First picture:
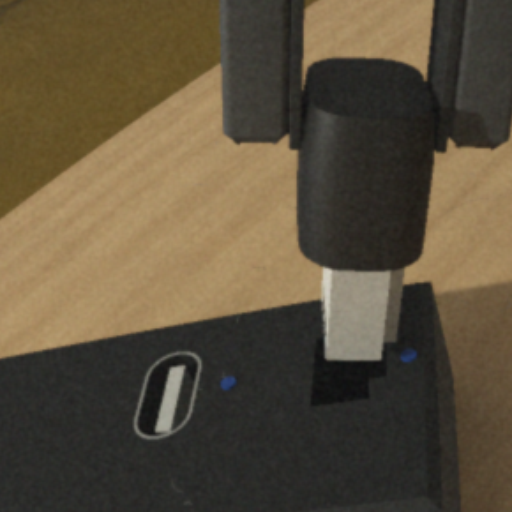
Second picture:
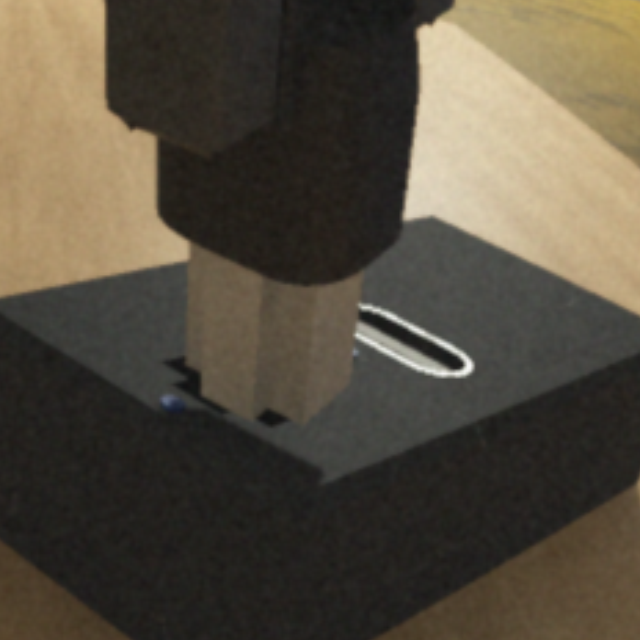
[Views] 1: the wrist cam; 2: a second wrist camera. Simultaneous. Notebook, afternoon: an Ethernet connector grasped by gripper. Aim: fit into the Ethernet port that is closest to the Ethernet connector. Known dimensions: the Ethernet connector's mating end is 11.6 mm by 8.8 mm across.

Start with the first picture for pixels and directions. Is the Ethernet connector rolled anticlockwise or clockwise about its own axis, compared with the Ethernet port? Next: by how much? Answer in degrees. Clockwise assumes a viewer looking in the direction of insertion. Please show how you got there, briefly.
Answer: Across its tip, its midline runs from (315, 330) to (384, 330)
Matched to the Ethernet port, that would run from (315, 327) to (384, 332)
So it's rolled about 6° anticlockwise
Final answer: anticlockwise, 6°
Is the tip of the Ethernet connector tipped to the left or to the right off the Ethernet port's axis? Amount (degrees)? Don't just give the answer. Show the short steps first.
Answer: Tip at (350, 330)
30 mm back along its center line: (366, 113)
If it were straight, that would be at (279, 125)
The difference has a component of 85.1 px to the right
At about 9.43 px/mm, that's 85.1 / 9.43 = 9.0 mm
Its top leans asin(9.0 / 30) = 17° that way, so its tip points to the left
Final answer: left, 17°
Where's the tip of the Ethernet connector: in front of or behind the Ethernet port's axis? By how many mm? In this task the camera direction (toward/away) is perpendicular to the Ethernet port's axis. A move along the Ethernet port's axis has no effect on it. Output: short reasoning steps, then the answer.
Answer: The first picture: tip at (350, 330), Ethernet port at (341, 366)
The second picture: tip at (267, 376), Ethernet port at (242, 385)
Let g be the gap along the axis, d the offset away from the first picture's camera, and s the offset to the right in the first picture
s ≈ 2.5 mm
In the first picture it looks 4.0 mm out along the axis: 0.74 g + 0.67 d - 0.01 s = 4.0
In the second picture it looks 1.2 mm out along the axis: 0.91 g - 0.14 d - 0.39 s = 1.2
Solving: g = 2.8 mm, d = 2.9 mm
Final answer: behind, 2.9 mm
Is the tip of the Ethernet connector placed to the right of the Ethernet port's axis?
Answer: yes
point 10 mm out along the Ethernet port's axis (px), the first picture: (320, 307)
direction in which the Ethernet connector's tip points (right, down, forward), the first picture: [0.00, 0.72, 0.69]
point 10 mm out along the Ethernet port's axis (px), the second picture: (269, 276)
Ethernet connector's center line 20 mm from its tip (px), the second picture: (283, 162)
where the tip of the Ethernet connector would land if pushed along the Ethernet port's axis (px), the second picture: (259, 407)
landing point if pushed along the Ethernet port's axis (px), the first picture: (355, 346)
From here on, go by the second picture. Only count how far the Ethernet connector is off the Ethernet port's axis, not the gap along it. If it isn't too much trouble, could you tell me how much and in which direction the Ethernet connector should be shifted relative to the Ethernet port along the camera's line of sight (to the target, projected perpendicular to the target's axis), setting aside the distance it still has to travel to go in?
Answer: 3.3 mm away from the camera
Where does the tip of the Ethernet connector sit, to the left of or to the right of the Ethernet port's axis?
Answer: right
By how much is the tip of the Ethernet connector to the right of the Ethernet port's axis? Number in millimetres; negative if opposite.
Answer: 1.8
